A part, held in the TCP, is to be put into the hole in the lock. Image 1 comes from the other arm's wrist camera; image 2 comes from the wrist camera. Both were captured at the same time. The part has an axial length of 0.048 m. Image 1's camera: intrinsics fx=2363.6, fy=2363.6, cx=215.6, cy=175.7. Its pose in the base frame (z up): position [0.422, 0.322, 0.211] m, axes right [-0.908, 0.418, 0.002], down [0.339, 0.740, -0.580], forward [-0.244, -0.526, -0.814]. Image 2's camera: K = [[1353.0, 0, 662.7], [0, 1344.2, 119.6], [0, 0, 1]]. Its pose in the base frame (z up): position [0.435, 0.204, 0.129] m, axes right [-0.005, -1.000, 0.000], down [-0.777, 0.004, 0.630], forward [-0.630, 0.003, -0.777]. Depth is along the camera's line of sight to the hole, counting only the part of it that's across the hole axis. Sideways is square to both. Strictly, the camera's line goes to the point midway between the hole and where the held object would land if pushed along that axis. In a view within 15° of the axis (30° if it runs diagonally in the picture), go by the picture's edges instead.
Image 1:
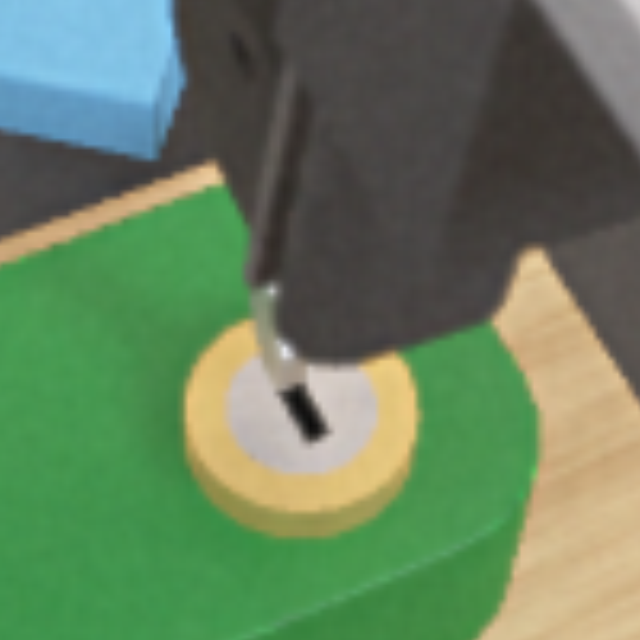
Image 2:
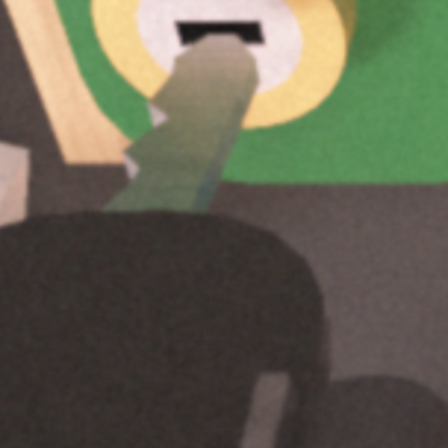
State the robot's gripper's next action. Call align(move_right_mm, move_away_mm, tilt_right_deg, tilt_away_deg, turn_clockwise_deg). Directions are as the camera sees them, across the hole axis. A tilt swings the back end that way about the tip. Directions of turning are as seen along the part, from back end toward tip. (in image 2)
align(-0.7, 1.7, 1, 3, 0)
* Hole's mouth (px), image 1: (301, 407)
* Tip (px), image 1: (283, 377)
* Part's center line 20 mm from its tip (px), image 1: (275, 241)
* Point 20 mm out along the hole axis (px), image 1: (310, 272)
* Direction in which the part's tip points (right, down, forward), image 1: [0.05, 0.57, 0.82]
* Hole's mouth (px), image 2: (220, 32)
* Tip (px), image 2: (224, 47)
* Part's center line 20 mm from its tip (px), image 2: (142, 222)
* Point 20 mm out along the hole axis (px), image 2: (141, 210)
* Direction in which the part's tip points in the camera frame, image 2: [-0.01, -0.59, 0.81]
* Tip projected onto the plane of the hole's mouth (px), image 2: (236, 20)
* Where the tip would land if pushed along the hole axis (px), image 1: (281, 398)
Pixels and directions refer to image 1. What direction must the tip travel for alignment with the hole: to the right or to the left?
Right
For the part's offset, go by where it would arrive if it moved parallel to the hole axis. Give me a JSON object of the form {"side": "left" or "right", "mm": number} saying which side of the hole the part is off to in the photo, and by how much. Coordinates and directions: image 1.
{"side": "left", "mm": 2}
